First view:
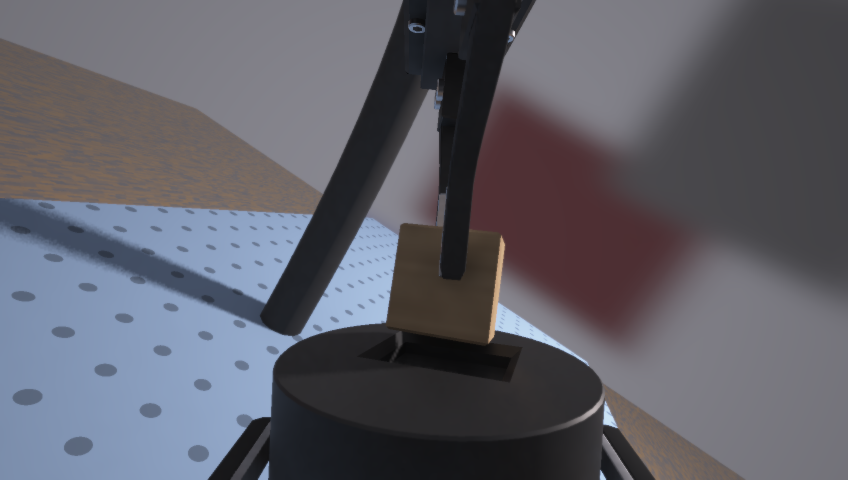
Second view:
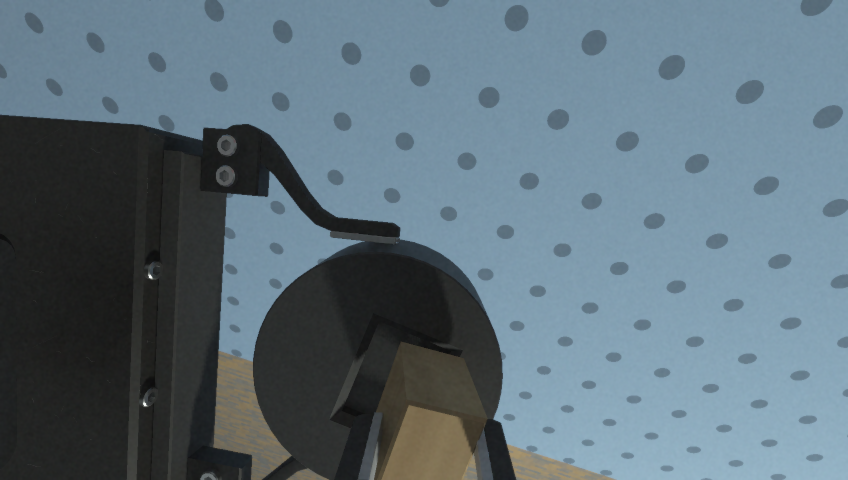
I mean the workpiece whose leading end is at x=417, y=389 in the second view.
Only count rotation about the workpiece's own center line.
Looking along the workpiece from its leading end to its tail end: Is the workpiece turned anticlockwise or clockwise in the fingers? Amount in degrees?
18° anticlockwise
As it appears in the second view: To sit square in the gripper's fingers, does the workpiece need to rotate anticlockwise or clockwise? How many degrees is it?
18° anticlockwise
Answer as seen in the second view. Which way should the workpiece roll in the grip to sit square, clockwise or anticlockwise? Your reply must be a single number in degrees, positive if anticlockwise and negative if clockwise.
+18
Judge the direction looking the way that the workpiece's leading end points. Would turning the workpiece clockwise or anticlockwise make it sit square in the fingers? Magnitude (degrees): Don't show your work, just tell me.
18° anticlockwise
